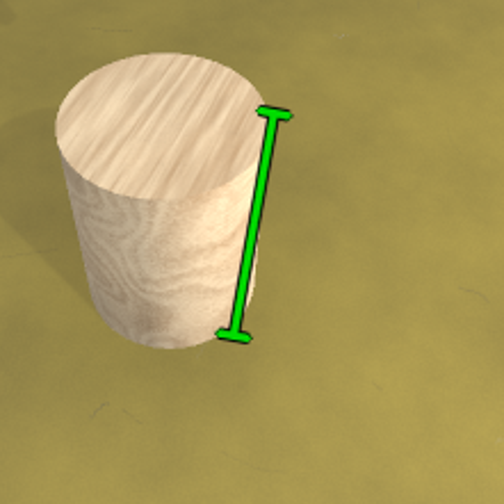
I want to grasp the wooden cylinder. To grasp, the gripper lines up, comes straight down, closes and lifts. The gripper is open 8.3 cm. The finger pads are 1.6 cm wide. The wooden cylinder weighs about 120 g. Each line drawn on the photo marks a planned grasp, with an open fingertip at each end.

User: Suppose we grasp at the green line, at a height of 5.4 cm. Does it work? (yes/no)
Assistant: no
